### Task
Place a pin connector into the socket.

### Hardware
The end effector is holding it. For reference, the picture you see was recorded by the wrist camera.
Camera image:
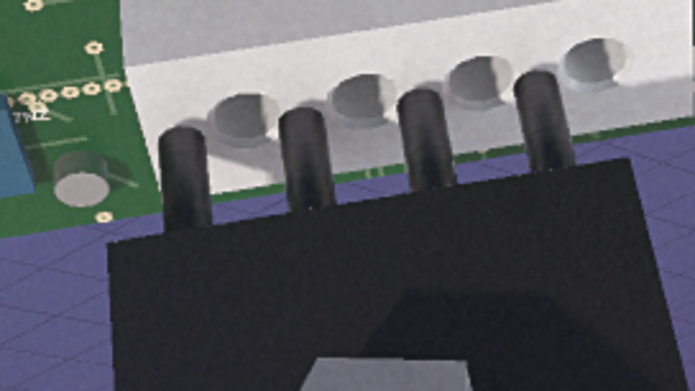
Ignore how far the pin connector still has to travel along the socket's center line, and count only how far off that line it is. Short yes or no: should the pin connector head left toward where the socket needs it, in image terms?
No
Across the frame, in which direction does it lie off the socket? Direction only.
left
